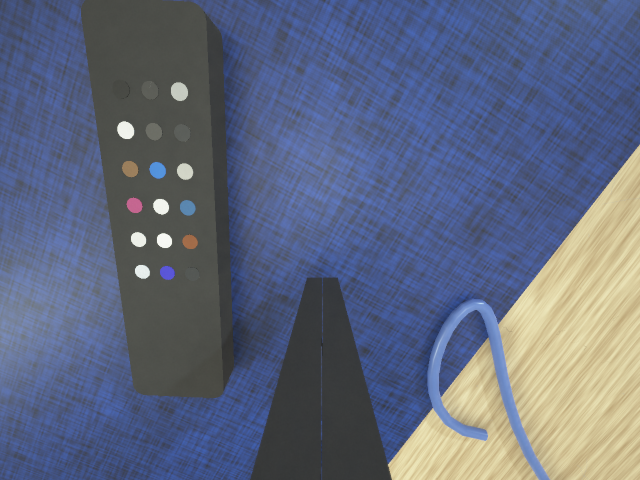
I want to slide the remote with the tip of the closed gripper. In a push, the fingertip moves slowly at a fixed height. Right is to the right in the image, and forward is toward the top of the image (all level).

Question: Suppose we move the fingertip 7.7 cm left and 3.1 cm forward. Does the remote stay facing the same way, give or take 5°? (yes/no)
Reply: yes

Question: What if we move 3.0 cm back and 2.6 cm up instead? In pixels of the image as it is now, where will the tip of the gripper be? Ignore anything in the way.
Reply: (322, 368)

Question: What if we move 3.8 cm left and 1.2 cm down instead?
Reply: (253, 273)
